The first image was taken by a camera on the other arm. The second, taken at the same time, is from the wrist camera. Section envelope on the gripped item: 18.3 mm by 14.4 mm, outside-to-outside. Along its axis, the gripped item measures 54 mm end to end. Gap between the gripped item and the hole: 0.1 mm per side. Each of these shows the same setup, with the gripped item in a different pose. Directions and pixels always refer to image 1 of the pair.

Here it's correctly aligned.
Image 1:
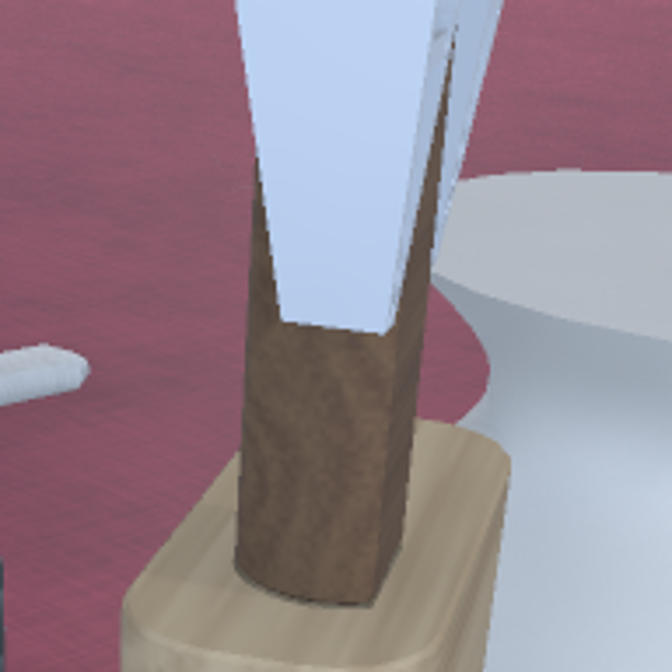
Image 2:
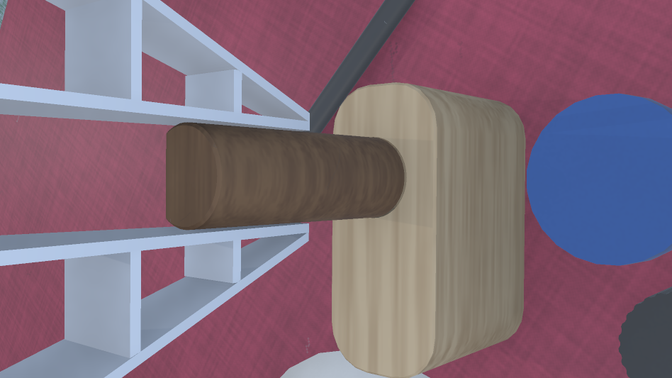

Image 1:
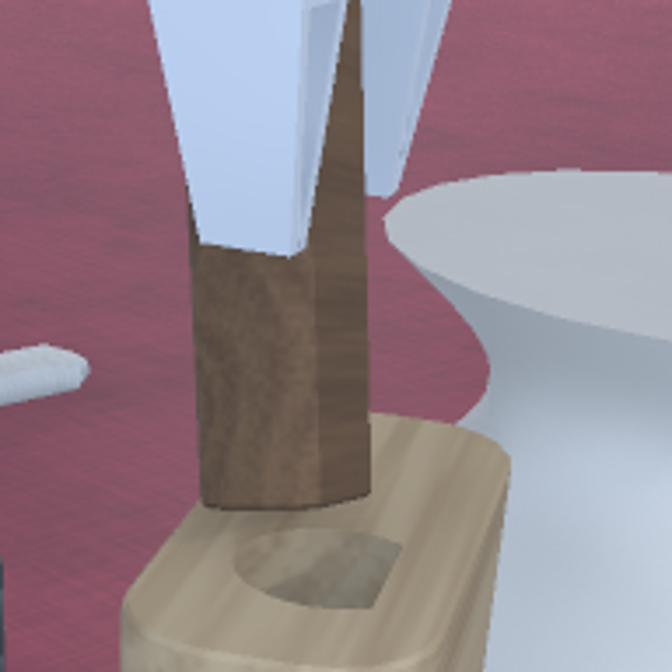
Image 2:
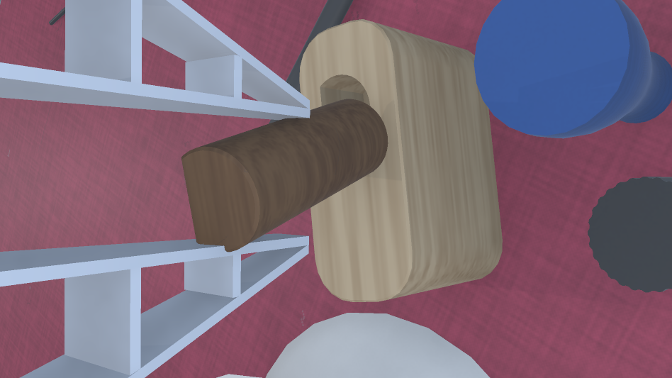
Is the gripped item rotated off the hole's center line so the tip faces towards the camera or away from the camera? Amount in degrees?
17.2° towards
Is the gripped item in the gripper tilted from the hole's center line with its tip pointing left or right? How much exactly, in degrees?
6.1° right
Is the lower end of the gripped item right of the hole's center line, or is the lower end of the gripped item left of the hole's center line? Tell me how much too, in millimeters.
4 mm left
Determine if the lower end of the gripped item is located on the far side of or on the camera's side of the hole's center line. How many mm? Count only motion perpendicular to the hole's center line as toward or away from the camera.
8 mm to the far side
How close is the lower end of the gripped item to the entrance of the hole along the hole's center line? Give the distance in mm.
3 mm

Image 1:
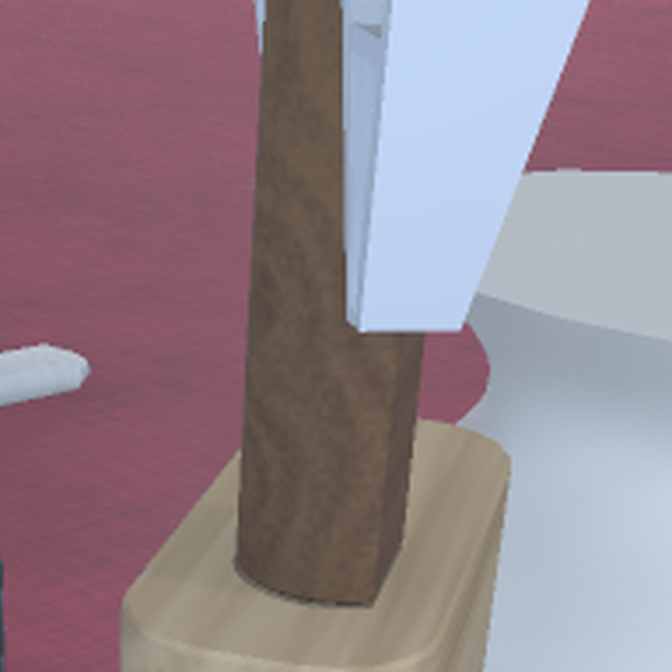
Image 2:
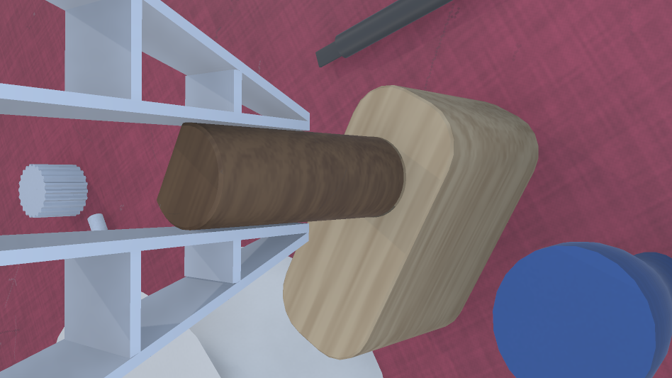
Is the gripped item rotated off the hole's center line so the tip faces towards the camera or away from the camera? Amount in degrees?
0.1° away
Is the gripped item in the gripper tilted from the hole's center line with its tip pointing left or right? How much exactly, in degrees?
0.1° left
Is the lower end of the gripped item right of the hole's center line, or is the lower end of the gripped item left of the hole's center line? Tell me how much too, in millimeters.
0 mm
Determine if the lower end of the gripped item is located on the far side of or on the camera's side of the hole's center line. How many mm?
0 mm
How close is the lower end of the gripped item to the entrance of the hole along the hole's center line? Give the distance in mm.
0 mm

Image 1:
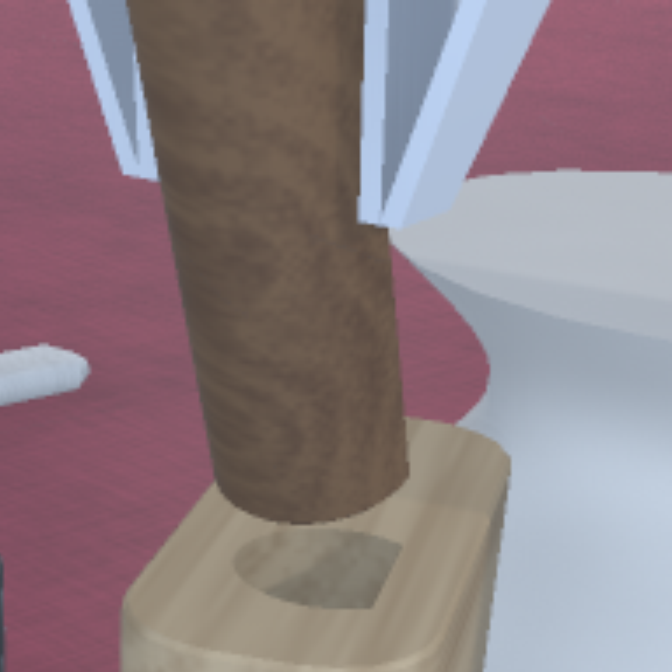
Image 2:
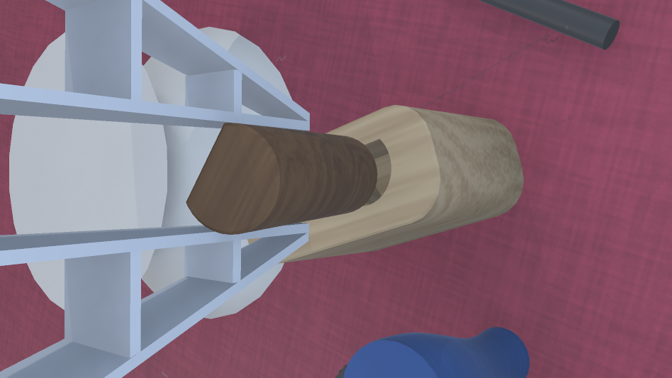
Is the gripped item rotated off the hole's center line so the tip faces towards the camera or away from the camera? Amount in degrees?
16.4° away
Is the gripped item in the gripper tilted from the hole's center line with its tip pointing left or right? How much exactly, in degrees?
9.6° right
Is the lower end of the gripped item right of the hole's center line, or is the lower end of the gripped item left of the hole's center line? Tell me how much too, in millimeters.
2 mm left
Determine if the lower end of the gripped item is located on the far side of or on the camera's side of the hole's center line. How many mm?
1 mm to the camera's side
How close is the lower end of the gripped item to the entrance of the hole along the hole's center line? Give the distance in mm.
10 mm
